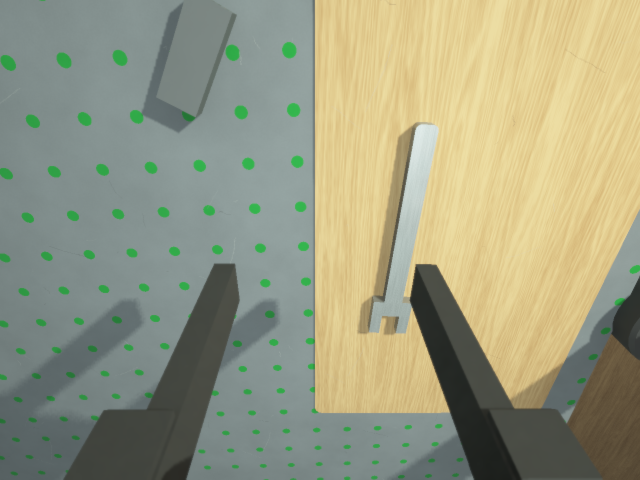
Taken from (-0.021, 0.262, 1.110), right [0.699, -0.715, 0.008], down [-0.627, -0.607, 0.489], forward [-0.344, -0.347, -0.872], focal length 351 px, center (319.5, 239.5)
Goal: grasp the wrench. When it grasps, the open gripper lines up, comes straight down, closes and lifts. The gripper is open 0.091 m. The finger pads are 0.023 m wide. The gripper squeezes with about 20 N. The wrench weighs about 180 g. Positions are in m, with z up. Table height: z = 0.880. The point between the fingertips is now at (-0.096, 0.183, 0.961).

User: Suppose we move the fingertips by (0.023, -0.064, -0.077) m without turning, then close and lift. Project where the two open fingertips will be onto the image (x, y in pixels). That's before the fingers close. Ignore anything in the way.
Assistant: (344, 250) and (464, 251)

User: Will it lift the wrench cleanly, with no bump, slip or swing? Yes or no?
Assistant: Yes
